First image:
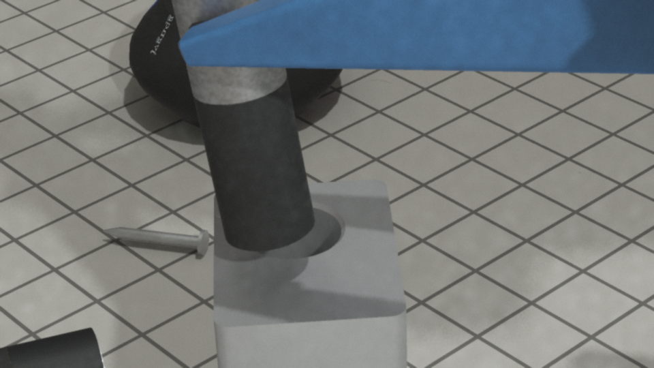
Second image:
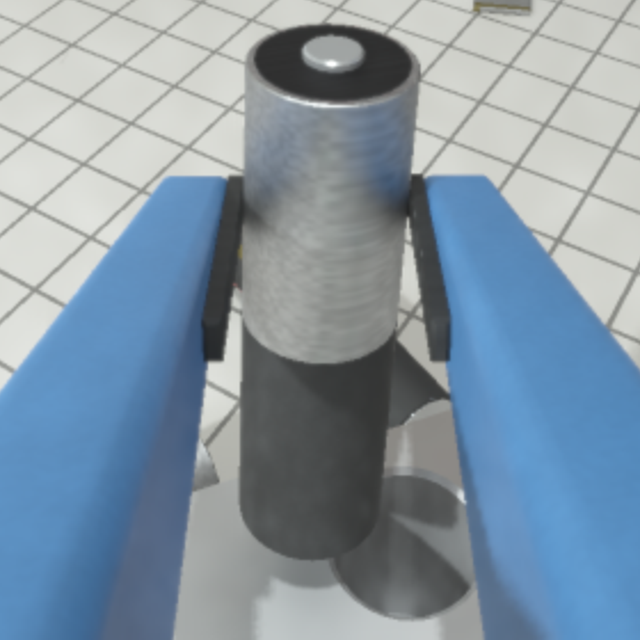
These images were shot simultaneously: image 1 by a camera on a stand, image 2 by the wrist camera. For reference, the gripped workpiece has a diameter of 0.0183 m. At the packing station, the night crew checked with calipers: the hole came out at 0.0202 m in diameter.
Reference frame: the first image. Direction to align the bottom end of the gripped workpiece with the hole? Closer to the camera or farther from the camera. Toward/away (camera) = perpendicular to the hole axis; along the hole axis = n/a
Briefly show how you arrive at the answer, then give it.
The first image: bottom at [270, 229], hole at [293, 228]
The second image: bottom at [309, 501], hole at [406, 539]
Let g be the gap along the axis, d the offset away from the first image's camera, and s the offset to the right in the first image
s ≈ -4.6 mm
In the first image it looks 0.2 mm out along the axis: 0.83 g + 0.56 d = 0.2
In the second image it looks -12.8 mm across the axis (right is positive): 0.89 d + 0.46 s = -12.8
Solving: g = 8.3 mm, d = -12.0 mm
Answer: farther
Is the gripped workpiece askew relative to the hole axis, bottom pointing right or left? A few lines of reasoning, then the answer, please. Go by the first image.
Bottom at [270, 229]
30 mm back along its center line: [241, 93]
If it were straight, that would be at [261, 97]
The difference has a component of 19.3 px left
At about 5.26 px/mm, that's 19.3 / 5.26 = 3.7 mm
Its rear end leans asin(3.7 / 30) = 7° that way, so its bottom points right
Answer: right
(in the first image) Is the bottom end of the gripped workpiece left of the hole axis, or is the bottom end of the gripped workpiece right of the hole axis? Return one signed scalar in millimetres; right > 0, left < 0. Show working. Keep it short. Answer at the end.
Bottom at [270, 229], hole at [293, 228]
Gap along the axis ≈ 8.3 mm
Pushed straight in, it lands at [272, 263]
Its miss has a component of 22.6 px left
Scale that way ≈ 4.87 px/mm
Offset = 22.6 / 4.87 = 4.6 mm
Answer: -4.6
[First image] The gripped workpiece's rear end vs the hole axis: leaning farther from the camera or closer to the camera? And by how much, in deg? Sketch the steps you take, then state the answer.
Bottom at [270, 229]
30 mm back along its center line: [241, 93]
If it were straight, that would be at [261, 97]
The difference has a component of 7.4 px farther from the camera
At about 2.56 px/mm, that's 7.4 / 2.56 = 2.9 mm
Its rear end leans asin(2.9 / 30) = 6° that way, so its bottom points closer to the camera
Answer: 6° farther
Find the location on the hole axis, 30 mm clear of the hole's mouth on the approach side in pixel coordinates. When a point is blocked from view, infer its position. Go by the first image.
[285, 103]
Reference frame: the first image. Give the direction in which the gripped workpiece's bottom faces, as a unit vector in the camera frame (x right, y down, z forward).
[0.17, 0.88, 0.45]
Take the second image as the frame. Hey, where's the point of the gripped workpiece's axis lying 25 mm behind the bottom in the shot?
[317, 354]
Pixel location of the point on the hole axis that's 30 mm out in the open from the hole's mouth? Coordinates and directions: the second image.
[415, 397]
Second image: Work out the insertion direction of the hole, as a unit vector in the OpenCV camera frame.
[0.01, 0.82, 0.58]
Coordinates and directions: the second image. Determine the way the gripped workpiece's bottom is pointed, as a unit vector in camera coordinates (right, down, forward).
[-0.04, 0.89, 0.45]
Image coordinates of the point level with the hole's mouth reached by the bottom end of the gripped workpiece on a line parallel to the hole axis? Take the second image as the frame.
[310, 537]
